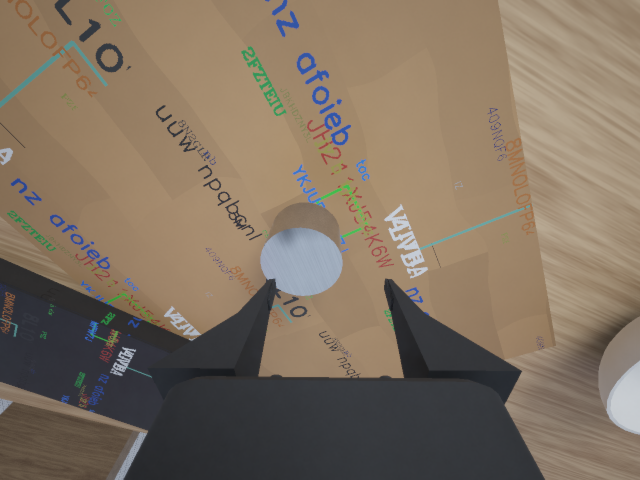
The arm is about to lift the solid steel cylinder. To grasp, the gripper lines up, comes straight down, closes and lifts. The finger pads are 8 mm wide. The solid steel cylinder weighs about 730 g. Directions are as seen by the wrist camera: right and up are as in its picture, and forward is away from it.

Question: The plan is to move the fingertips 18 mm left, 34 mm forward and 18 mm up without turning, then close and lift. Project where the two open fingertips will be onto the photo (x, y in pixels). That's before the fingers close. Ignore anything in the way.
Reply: (258, 250) and (347, 249)

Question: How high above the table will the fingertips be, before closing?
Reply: 27 mm

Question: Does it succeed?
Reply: Yes.

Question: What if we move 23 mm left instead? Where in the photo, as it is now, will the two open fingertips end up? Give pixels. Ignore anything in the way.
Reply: (236, 283) and (344, 283)

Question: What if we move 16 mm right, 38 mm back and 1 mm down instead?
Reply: (299, 298) and (442, 298)

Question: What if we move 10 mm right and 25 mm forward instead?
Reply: (296, 277) and (390, 277)

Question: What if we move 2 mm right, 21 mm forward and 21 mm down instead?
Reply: (283, 311) and (379, 311)

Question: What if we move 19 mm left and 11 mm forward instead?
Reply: (248, 280) and (349, 280)

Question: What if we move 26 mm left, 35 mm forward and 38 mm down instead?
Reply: (247, 329) and (335, 330)

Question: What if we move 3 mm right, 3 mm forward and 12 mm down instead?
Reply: (282, 302) and (388, 302)
